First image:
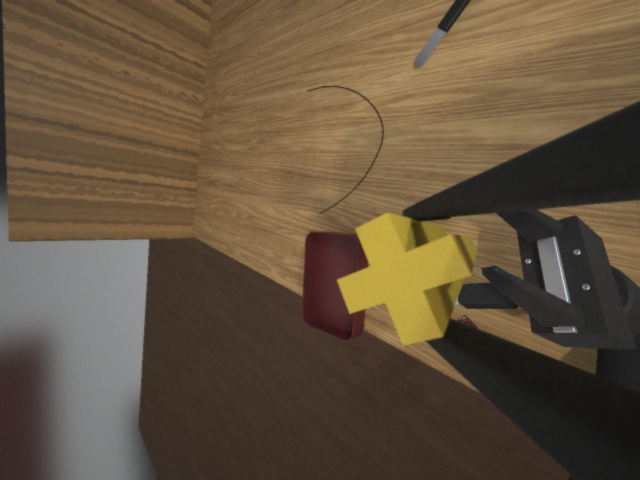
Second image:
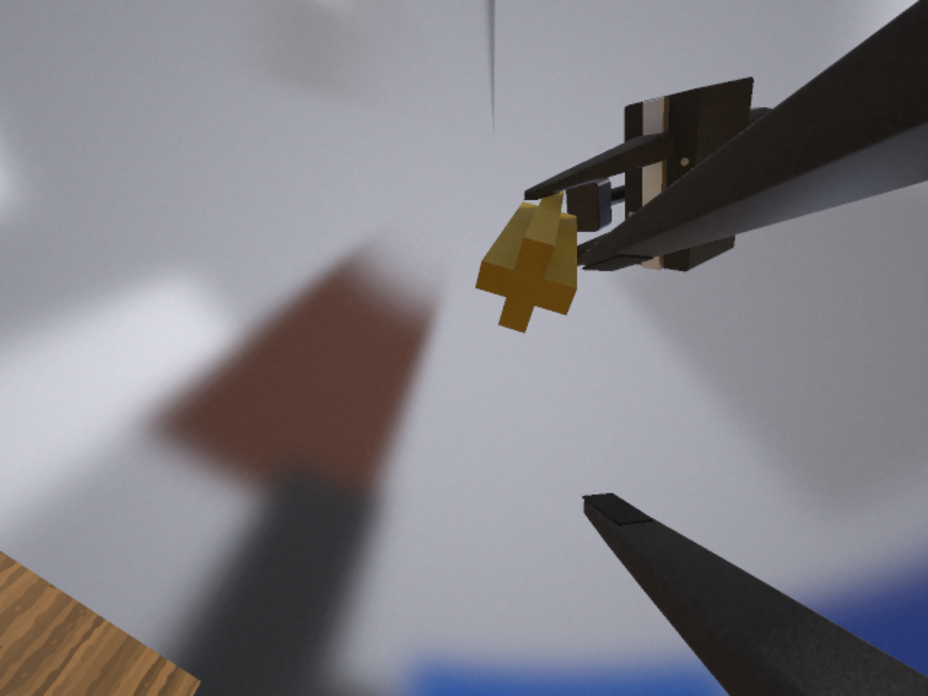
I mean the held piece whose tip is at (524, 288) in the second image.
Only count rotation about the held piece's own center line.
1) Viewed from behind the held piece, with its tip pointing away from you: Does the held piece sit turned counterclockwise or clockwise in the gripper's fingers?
counterclockwise

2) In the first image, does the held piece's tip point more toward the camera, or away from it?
away

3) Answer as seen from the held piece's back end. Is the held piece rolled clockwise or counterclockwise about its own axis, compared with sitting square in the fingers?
counterclockwise

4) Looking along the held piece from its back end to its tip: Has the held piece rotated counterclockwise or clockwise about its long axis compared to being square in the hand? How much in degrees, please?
23.8 degrees counterclockwise
